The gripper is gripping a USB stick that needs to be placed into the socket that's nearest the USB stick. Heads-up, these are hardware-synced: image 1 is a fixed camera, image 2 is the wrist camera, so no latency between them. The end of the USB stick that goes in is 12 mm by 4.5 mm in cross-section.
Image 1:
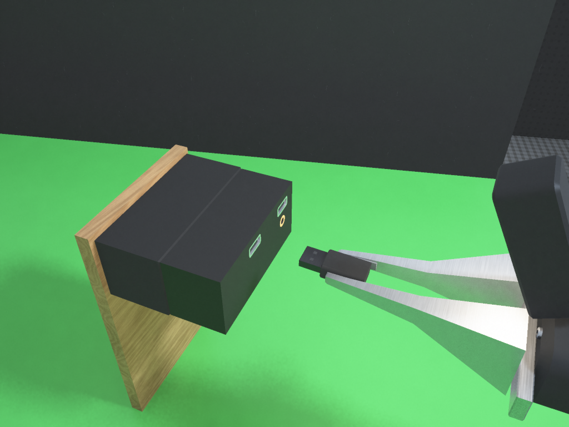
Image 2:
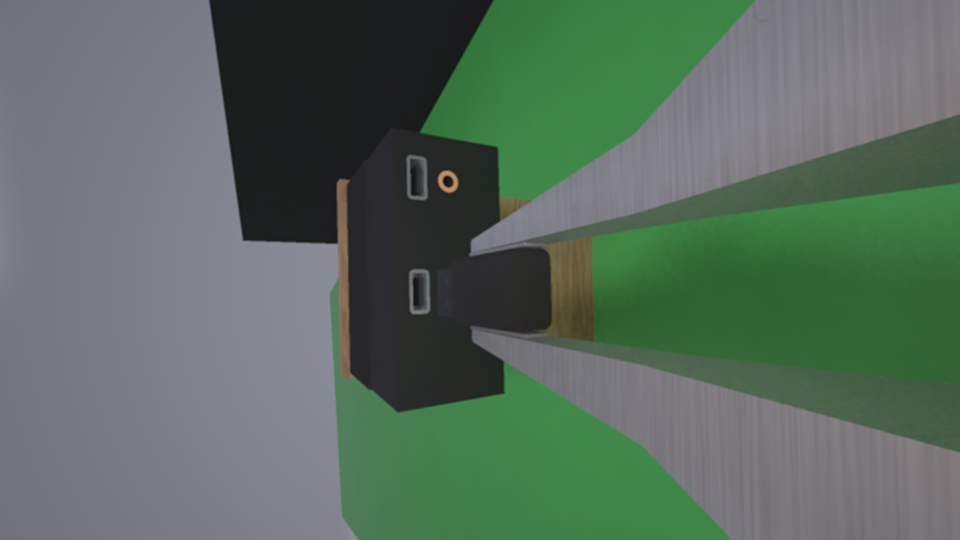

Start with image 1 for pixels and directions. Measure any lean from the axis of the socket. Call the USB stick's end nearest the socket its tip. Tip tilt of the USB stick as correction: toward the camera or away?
As correction, the tip should be tilted 2° away from the camera.
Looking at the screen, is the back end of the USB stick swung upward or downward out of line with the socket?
downward
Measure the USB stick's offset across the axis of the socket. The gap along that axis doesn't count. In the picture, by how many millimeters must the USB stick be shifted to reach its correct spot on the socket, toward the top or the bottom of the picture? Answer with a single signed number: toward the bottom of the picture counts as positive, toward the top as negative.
+2.2 mm
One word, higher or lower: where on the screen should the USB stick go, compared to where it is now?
lower
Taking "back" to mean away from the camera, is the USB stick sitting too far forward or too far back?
too far forward
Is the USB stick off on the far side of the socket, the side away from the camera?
No
